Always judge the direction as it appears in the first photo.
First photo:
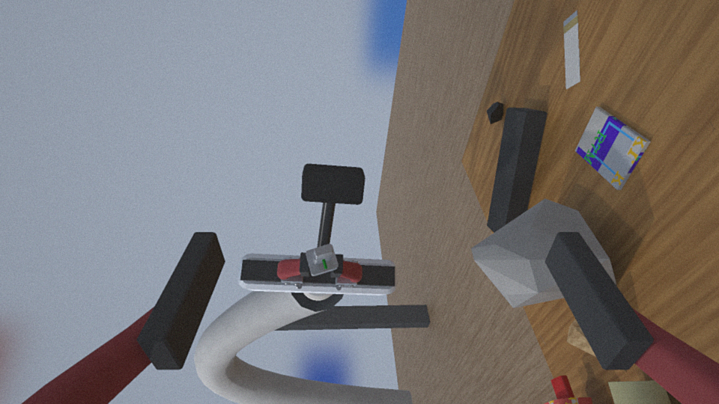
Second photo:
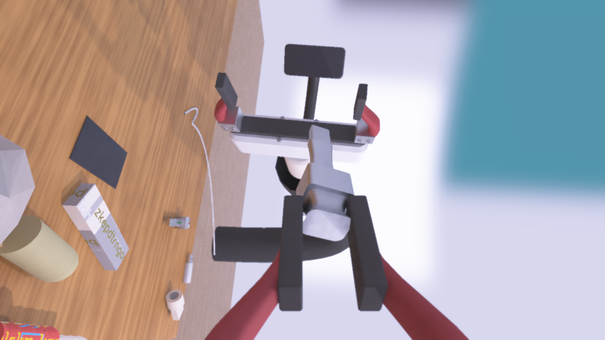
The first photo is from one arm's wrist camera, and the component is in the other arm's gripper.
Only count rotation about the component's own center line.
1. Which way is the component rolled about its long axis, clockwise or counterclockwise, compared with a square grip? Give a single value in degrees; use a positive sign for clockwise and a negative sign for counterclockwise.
-19
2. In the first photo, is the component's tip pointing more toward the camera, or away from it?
Toward
